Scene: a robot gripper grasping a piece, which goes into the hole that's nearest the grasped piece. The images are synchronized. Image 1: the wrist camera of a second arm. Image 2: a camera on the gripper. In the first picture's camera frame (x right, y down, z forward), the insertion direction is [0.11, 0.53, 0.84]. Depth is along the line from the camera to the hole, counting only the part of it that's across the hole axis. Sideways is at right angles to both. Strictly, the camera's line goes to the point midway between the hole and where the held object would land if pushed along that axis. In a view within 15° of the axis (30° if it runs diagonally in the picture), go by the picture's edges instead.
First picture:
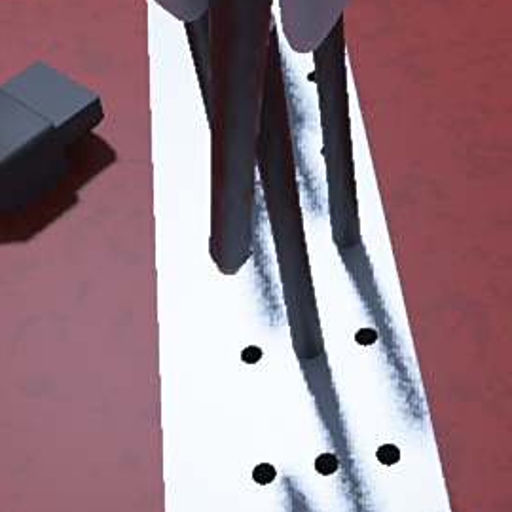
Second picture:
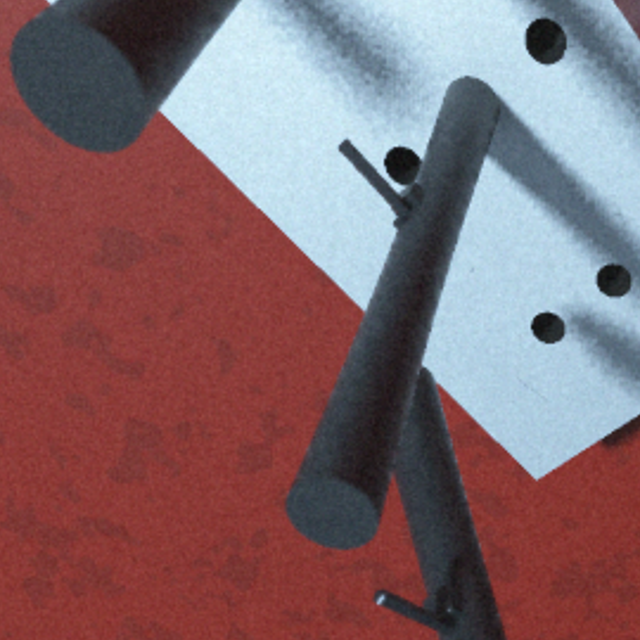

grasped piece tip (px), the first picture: (228, 264)
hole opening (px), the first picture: (251, 354)
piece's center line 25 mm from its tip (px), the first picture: (232, 183)
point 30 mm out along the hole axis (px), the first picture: (219, 241)
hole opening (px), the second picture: (404, 166)
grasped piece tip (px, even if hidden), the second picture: (392, 347)
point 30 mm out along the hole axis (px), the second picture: (343, 314)
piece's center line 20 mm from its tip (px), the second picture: (437, 510)
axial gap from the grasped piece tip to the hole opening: 30.1 mm
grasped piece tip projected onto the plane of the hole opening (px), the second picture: (443, 197)
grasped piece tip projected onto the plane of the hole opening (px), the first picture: (260, 376)
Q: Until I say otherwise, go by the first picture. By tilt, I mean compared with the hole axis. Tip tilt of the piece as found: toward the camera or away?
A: As found, the tip is tilted 19.9° away from the camera.
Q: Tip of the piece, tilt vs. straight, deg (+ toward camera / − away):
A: -19.9°
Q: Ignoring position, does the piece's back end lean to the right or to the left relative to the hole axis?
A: right
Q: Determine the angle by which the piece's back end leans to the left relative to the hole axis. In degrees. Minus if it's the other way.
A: -6.5
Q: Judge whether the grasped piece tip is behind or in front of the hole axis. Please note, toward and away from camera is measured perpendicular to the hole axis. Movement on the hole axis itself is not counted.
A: in front
